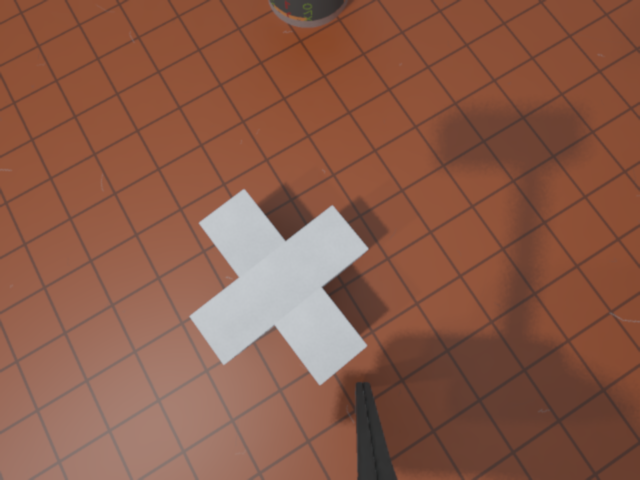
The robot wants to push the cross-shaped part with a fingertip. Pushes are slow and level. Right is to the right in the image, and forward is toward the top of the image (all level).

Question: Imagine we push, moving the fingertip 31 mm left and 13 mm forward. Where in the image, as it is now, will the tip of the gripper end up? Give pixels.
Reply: (302, 359)

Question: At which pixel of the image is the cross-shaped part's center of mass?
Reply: (284, 283)

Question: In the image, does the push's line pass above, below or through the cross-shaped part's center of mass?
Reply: Below it

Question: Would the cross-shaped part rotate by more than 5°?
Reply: Yes.
